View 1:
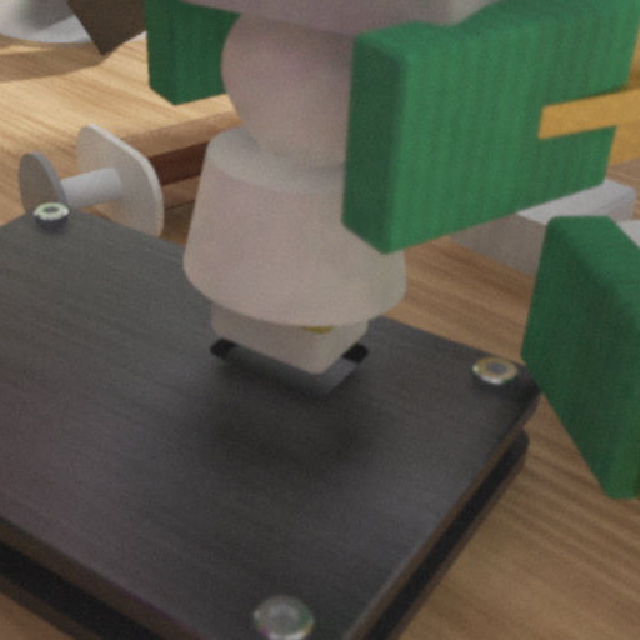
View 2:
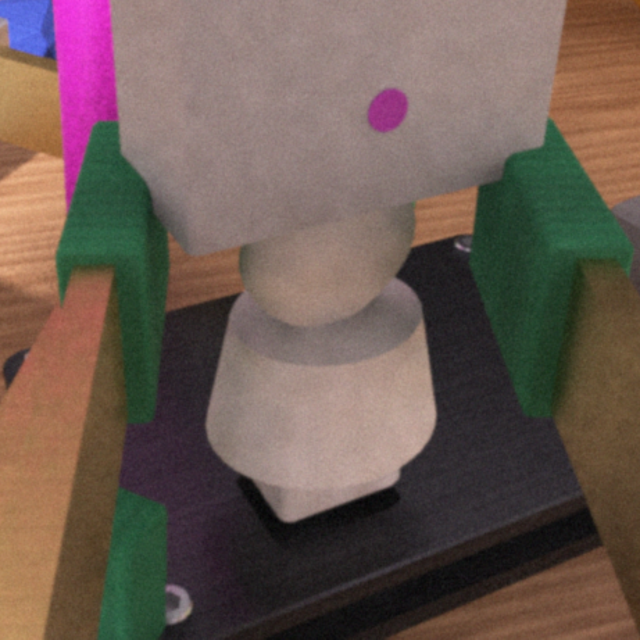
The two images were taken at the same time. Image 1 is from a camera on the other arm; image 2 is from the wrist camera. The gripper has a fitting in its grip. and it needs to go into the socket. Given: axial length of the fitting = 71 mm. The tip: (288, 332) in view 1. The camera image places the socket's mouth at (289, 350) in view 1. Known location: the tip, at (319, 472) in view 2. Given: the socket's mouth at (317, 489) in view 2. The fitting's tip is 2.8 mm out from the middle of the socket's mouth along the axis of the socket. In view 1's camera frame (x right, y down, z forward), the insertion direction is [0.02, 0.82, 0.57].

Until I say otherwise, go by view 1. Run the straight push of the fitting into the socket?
Yes. It's lined up and straight, so slide it straight in.
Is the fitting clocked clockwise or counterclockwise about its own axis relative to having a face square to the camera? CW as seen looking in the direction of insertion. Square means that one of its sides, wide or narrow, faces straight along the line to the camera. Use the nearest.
Clockwise
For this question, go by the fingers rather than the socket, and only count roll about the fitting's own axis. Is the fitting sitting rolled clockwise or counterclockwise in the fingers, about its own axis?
Counterclockwise
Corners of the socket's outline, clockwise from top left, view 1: (203, 351), (260, 307), (374, 349), (321, 399)
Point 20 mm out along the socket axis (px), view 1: (296, 212)
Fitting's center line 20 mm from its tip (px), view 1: (297, 191)
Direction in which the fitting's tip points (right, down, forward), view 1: [0.01, 0.82, 0.58]
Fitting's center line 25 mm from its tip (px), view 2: (326, 309)
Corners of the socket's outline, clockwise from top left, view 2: (231, 476), (351, 436), (406, 501), (279, 549)
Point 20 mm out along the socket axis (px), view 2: (324, 364)
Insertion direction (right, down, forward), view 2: [-0.01, 0.84, 0.54]
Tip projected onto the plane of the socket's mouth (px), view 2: (318, 488)
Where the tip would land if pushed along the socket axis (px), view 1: (287, 350)
